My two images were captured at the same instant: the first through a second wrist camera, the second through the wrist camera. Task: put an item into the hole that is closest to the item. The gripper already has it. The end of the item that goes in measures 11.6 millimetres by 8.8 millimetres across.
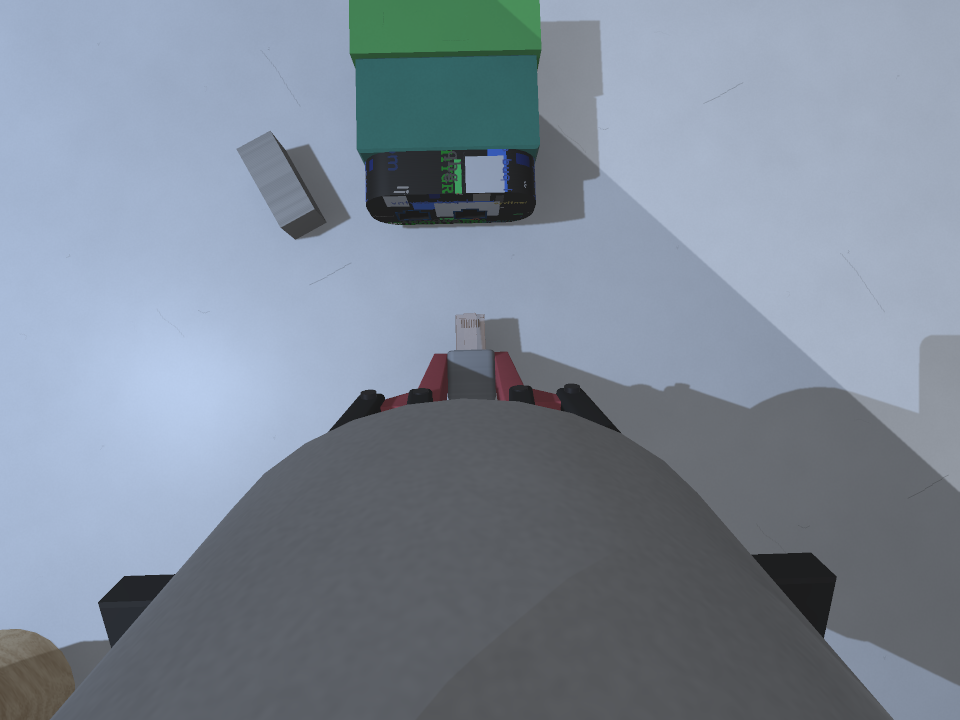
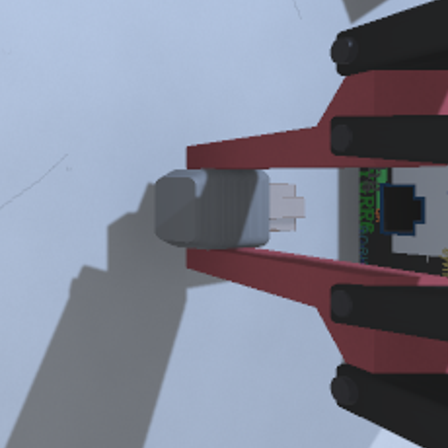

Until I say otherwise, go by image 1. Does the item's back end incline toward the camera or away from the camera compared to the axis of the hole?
toward
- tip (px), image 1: (470, 316)
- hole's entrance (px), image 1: (470, 214)
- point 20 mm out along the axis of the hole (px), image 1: (471, 262)
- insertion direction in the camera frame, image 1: [-0.03, -1.00, 0.06]
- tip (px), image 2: (282, 206)
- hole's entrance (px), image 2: (397, 209)
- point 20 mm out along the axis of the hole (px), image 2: (345, 210)
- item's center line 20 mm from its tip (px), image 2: (230, 207)
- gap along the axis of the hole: 41.9 mm
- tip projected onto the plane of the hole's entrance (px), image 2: (396, 204)
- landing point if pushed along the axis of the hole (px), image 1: (467, 215)
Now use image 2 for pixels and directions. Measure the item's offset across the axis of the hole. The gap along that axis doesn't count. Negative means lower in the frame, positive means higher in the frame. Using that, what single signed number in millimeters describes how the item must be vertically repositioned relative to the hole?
-1.3 mm
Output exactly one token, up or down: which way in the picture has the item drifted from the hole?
up
